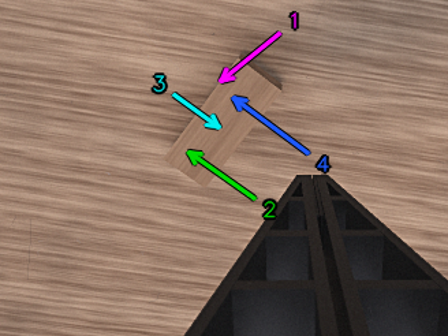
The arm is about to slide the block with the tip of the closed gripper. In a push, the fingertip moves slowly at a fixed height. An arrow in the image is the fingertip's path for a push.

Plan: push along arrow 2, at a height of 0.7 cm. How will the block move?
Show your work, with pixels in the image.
The push goes from (254, 198) to (189, 152).
In the image, it goes mostly left.
The center of mass is at (223, 120).
The push's line passes below the center of mass.
Pushing left, below the center of mass, turns it clockwise.
Answer: It slides, and turns clockwise by about 30° (seen from above).
